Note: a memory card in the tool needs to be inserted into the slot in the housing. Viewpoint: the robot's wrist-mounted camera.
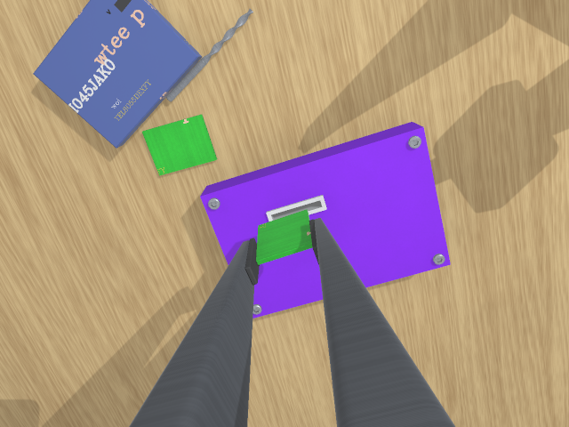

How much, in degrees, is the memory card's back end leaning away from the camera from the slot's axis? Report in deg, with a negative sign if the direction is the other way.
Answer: 4
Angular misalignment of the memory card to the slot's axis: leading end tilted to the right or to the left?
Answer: Left
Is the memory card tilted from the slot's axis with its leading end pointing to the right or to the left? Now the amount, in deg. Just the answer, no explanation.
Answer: Left, 2 degrees
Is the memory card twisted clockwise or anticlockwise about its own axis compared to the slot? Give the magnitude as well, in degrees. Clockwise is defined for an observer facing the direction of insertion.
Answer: Anticlockwise, 2 degrees
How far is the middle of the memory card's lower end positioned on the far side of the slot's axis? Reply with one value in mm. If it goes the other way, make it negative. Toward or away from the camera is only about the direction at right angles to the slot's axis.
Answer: -1
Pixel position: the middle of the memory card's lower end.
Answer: (283, 219)
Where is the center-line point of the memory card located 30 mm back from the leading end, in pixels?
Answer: (285, 251)
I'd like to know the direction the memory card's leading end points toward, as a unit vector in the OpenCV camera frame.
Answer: [-0.03, -0.42, 0.91]
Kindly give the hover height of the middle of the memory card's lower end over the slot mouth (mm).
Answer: 14 mm
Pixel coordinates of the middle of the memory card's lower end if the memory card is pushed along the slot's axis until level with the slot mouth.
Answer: (283, 208)
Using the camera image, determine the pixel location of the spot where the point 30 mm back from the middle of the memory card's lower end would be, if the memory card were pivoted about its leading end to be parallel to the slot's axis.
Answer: (282, 246)
